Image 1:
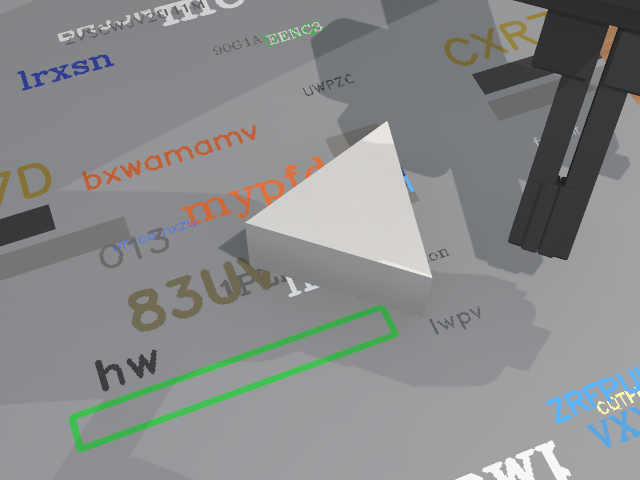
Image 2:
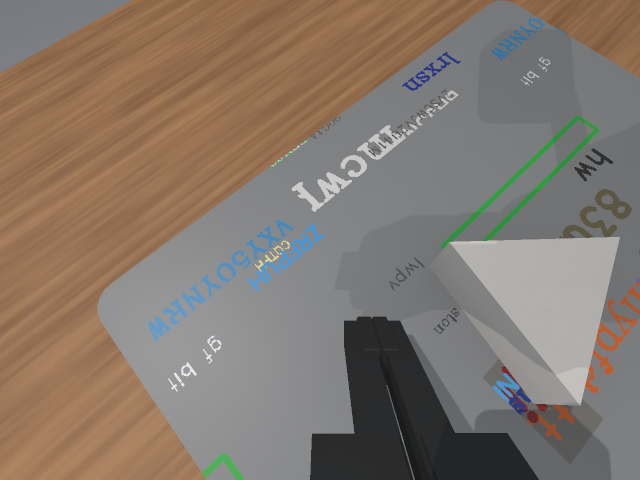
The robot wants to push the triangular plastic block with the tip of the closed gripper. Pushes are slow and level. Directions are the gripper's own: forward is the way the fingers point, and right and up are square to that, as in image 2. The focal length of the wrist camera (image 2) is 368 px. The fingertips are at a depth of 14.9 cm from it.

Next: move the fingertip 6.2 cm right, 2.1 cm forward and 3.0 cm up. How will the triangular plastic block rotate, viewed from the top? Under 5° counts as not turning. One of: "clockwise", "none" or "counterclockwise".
clockwise

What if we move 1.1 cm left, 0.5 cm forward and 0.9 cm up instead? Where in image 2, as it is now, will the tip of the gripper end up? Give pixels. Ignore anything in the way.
(342, 306)

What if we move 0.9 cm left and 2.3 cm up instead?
(350, 278)
